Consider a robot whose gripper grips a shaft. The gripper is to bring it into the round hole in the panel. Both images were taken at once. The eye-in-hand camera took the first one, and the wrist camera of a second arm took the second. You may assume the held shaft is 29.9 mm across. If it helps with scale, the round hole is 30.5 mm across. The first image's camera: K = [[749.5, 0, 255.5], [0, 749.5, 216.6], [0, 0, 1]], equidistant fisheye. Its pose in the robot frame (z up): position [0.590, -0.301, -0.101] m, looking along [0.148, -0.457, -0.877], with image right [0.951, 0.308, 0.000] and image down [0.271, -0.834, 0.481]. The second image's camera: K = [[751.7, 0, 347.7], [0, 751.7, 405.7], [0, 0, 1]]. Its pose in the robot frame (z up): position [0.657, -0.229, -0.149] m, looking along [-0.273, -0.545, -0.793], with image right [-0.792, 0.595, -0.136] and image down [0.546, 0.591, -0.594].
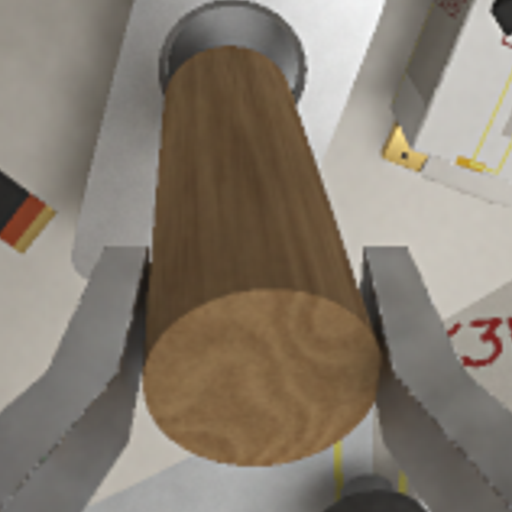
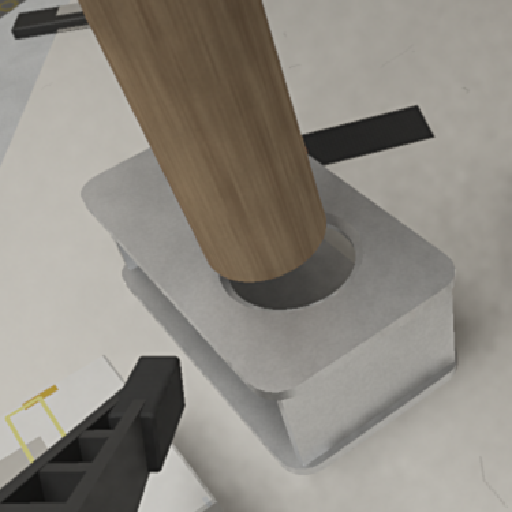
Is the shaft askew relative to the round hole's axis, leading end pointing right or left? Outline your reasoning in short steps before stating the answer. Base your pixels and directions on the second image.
Leading end at (264, 234)
50 mm back along its center line: (185, 32)
If it were straight, that would be at (203, 21)
The difference has a component of 20.0 px left
At about 5.52 px/mm, that's 20.0 / 5.52 = 3.6 mm
Its rear end leans asin(3.6 / 50) = 4° that way, so its leading end points right
=> right

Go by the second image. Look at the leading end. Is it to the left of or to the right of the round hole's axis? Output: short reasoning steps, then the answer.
Leading end at (264, 234), round hole at (290, 258)
Gap along the axis ≈ 3.7 mm
Pushed straight in, it lands at (268, 246)
Its miss has a component of 18.4 px left
Scale that way ≈ 4.23 px/mm
Offset = 18.4 / 4.23 = 4.3 mm
=> left

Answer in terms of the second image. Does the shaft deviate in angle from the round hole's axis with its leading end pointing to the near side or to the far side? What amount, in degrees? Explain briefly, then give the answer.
If it were straight, the shaft would be seen about 52° from end-on
It's seen about 50° from end-on
Its rear end leans 52 - 50 = 2° to the near side, so its leading end points to the far side
=> far side, 2°

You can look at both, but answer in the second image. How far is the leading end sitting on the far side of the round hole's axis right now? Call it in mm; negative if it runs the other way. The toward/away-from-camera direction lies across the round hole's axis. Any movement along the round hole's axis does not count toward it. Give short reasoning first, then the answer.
The second image: leading end at (264, 234), round hole at (290, 258)
The first image: leading end at (228, 107), round hole at (232, 71)
Let g be the gap along the axis, d the offset away from the second image's camera, and s the offset to the right in the second image
s ≈ -4.3 mm
In the second image it looks 6.9 mm out along the axis: 0.76 g + 0.65 d + 0.01 s = 6.9
In the first image it looks -0.1 mm across the axis (right is positive): -0.58 d - 0.81 s = -0.1
Solving: g = 3.9 mm, d = 6.2 mm
=> 6.2

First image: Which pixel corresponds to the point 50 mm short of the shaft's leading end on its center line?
(242, 215)

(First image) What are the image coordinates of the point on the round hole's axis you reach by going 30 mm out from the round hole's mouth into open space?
(227, 118)

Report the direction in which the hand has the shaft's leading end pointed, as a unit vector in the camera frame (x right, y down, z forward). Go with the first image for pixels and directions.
[-0.08, -0.50, 0.86]

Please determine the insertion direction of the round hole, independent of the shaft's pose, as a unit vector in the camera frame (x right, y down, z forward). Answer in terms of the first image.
[0.00, -0.48, 0.88]

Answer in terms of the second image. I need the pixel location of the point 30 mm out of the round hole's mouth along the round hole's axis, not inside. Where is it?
(261, 147)

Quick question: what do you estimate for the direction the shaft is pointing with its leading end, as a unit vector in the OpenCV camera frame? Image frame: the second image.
[0.20, 0.54, 0.82]

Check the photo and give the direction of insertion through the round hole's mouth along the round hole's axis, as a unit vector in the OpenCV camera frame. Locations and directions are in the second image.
[0.14, 0.59, 0.79]

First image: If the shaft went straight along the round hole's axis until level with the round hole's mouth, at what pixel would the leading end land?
(229, 102)

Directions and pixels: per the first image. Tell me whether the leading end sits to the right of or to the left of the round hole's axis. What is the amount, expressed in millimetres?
left, 0.1 mm
